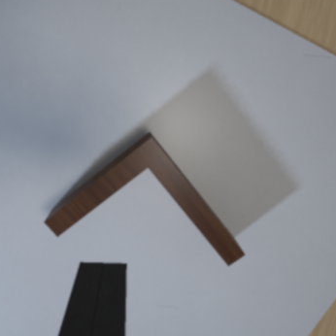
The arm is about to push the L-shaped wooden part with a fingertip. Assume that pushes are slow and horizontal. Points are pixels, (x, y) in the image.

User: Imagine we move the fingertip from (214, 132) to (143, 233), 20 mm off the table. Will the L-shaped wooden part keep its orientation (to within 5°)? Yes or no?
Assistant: No
